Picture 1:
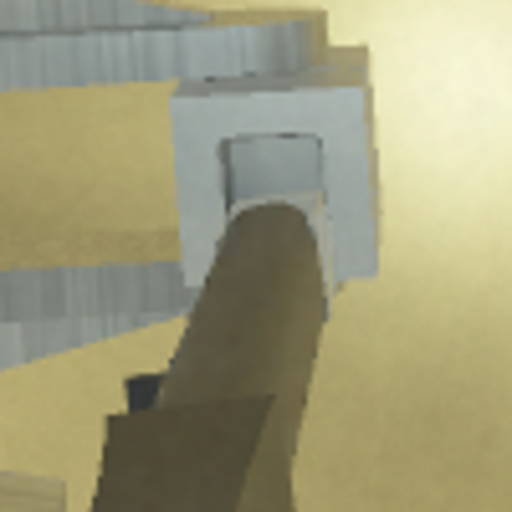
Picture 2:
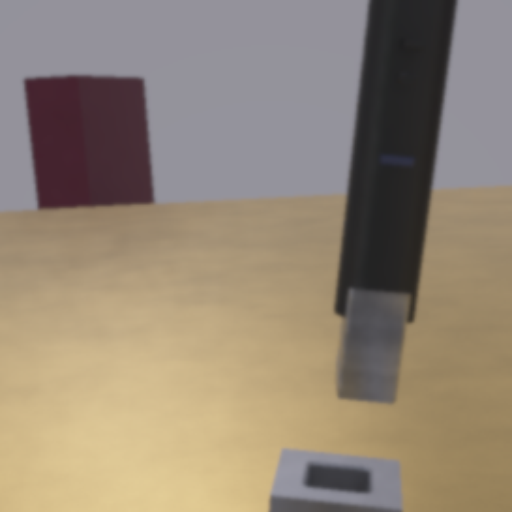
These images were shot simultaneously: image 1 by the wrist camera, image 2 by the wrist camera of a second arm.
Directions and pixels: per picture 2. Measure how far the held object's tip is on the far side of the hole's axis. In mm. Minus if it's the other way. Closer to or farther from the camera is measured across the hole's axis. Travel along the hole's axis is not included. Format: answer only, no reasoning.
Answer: +1.2

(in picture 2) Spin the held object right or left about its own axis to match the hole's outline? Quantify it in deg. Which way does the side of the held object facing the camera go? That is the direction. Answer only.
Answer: Left, 5°

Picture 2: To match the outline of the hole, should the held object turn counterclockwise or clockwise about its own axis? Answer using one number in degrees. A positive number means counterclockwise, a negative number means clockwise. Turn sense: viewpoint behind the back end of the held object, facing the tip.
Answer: -5

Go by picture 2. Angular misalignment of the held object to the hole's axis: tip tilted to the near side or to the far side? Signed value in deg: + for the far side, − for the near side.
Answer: +1

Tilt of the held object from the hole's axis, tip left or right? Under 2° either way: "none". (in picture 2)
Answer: none

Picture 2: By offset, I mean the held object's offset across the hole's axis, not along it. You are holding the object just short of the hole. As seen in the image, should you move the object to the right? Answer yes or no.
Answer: No

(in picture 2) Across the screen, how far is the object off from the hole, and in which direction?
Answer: 1.7 mm to the right

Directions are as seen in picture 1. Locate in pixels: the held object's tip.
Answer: [285, 239]

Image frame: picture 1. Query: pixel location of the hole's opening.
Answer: [272, 188]

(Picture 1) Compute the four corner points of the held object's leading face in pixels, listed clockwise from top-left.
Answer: [230, 200], [323, 187], [339, 279], [246, 291]

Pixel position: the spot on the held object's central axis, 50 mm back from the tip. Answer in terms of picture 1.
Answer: [209, 484]

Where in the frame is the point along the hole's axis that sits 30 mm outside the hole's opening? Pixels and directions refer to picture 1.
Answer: [241, 283]

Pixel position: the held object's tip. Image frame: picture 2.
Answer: [364, 392]

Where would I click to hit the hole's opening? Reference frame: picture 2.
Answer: [338, 476]

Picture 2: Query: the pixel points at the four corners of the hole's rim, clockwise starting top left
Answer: [308, 461], [370, 468], [370, 493], [304, 486]

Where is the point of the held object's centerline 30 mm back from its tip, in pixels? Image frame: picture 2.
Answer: [402, 83]

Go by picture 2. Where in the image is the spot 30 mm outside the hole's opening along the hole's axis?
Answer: [367, 177]

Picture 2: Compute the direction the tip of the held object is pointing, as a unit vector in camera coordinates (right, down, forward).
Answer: [-0.09, 0.96, 0.26]

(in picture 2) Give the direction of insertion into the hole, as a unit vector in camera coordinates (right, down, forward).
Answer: [-0.07, 0.97, 0.24]

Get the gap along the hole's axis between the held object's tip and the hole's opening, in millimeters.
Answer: 8.8 mm

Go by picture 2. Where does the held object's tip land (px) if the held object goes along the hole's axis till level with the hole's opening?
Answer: [356, 474]

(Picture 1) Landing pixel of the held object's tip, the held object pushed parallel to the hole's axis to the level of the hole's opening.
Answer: [292, 213]

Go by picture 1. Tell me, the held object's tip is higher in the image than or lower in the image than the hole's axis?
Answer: Lower
